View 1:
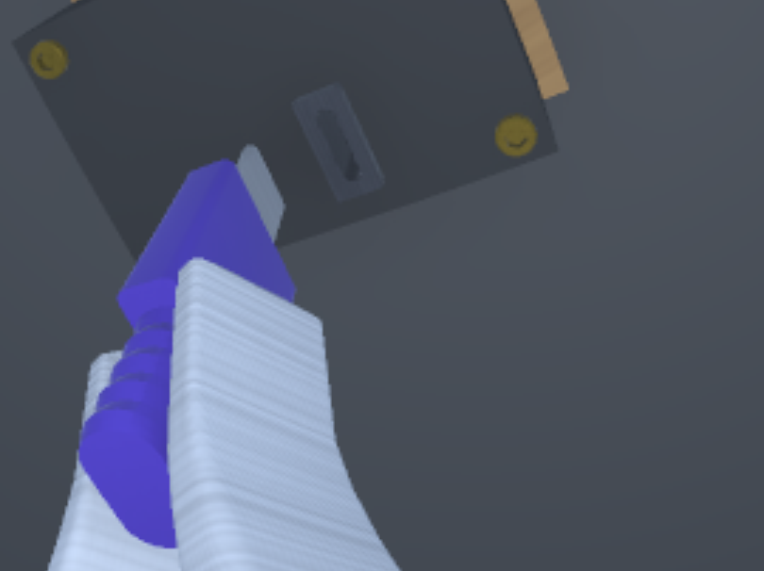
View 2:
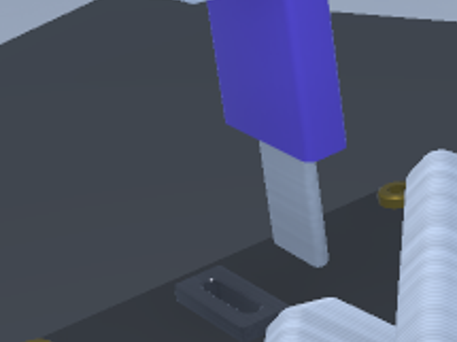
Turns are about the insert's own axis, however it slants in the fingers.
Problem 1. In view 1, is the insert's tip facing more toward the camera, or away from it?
away
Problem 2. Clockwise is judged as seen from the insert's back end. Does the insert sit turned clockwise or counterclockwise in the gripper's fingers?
clockwise
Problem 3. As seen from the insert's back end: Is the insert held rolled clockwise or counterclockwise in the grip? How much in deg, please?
clockwise, 27 deg
